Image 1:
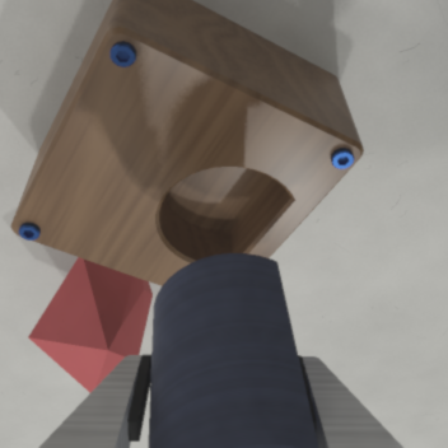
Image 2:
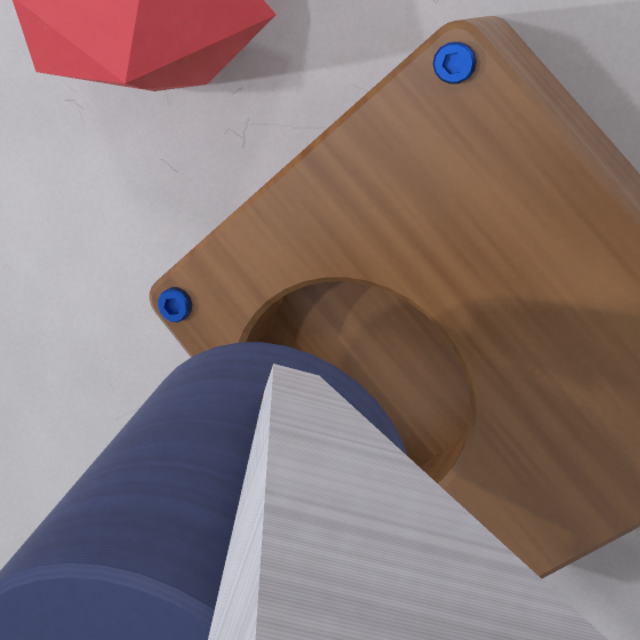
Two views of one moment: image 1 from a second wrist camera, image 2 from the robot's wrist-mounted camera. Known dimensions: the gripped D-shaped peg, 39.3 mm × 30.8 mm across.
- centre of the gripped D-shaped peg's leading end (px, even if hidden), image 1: [230, 308]
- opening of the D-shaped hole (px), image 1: [227, 221]
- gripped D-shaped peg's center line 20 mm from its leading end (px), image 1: [238, 376]
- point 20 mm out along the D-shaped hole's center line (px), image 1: [229, 275]
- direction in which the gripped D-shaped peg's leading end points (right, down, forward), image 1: [-0.06, -0.52, 0.85]
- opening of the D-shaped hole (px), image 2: [347, 398]
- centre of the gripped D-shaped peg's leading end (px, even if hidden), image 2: [272, 469]
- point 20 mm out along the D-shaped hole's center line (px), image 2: [310, 452]
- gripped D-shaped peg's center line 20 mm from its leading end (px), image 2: [225, 559]
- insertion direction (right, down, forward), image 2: [0.38, -0.20, 0.90]
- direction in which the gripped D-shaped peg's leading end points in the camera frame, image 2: [0.31, -0.28, 0.91]
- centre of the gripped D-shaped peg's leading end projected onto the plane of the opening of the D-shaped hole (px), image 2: [331, 390]
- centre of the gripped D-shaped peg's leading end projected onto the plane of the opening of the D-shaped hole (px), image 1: [227, 228]
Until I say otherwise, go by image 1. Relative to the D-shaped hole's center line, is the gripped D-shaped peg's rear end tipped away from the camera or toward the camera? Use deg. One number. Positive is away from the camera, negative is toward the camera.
-5.1
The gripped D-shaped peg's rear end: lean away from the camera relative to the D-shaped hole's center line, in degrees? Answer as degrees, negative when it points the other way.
-5.1
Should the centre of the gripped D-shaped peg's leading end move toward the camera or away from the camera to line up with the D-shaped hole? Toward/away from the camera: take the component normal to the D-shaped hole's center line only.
toward
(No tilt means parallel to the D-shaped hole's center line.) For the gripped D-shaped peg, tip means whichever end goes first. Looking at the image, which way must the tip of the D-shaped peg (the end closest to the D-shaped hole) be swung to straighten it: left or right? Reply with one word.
right
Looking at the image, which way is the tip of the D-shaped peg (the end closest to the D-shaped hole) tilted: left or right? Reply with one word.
left
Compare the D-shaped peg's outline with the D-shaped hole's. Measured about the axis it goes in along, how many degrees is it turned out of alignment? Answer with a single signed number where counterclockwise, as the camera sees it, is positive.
+30.1 degrees
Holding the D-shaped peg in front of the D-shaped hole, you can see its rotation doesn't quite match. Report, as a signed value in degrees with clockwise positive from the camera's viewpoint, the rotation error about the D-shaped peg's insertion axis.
-30.1 degrees
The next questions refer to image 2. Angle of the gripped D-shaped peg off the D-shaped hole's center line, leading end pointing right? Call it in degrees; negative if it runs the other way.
-4.1
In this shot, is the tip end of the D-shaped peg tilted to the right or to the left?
It's tilted to the left.
